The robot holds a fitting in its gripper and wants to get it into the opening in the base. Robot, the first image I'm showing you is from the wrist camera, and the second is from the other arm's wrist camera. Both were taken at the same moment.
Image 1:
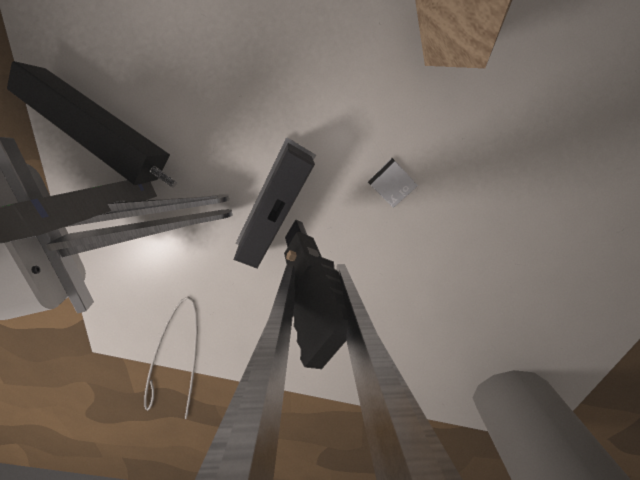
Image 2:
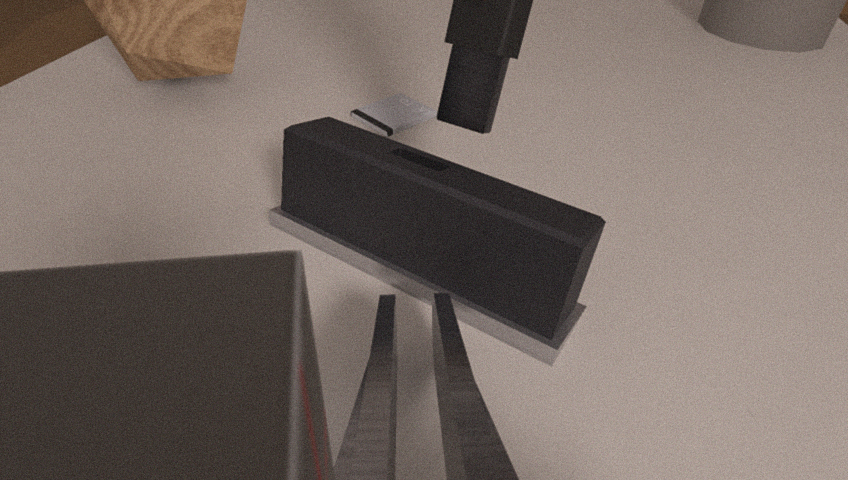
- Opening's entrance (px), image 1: x=276, y=211
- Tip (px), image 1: x=293, y=229
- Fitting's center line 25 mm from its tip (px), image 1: x=299, y=249
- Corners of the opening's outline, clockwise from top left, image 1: x=277, y=198, x=285, y=202, x=275, y=222, x=266, y=218
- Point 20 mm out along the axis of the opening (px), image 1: x=274, y=223
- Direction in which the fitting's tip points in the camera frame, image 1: [-0.25, -0.52, 0.82]
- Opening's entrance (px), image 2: x=419, y=159
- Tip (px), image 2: x=462, y=126
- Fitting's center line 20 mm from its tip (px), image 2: x=479, y=57
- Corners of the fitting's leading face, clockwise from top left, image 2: x=436, y=119, x=445, y=119, x=489, y=133, x=481, y=133
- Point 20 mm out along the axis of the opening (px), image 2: x=430, y=89
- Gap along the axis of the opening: 8.2 mm
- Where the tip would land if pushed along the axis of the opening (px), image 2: x=457, y=152
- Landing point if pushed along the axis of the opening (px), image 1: x=293, y=224
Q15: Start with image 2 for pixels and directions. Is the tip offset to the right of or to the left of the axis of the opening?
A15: Right
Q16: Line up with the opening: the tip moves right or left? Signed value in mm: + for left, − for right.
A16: 10.8
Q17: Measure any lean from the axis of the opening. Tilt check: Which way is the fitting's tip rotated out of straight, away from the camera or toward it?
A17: The tip is rotated 8° toward the camera.
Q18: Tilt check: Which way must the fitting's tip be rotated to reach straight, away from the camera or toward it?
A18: The tip must be rotated 8° away from the camera.
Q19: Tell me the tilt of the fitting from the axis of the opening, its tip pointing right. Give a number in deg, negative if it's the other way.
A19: -3
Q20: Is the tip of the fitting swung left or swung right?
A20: It's swung left.
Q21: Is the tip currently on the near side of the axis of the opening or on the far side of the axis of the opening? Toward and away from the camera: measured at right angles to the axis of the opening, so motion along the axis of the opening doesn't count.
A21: Far side
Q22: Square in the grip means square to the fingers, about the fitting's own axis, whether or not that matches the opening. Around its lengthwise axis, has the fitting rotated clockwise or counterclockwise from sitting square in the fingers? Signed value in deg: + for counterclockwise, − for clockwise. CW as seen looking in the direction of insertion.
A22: -32
